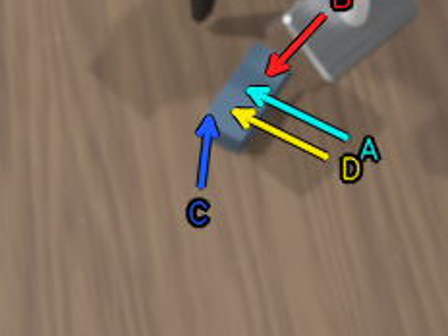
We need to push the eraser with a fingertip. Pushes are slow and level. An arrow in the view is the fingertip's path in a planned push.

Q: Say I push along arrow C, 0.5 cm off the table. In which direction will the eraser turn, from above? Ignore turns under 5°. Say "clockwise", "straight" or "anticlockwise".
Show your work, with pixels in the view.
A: The push goes from [201, 185] to [209, 119].
In the view, it goes mostly up.
The center of mass is at [247, 97].
The push's line passes left of the center of mass.
Pushing up, left of the center of mass, turns it clockwise.
Answer: clockwise
